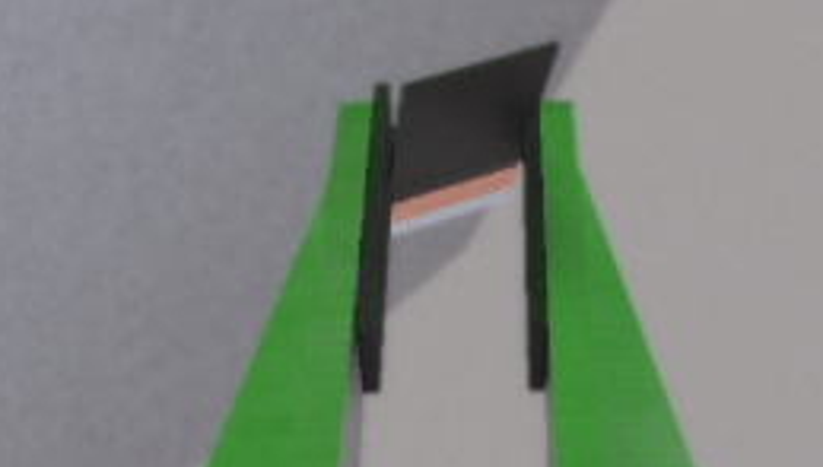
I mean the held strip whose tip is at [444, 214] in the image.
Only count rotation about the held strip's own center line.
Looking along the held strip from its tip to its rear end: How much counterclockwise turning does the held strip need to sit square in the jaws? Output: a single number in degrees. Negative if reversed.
20
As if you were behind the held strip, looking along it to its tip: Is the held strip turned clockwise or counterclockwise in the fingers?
counterclockwise
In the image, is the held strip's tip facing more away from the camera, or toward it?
away
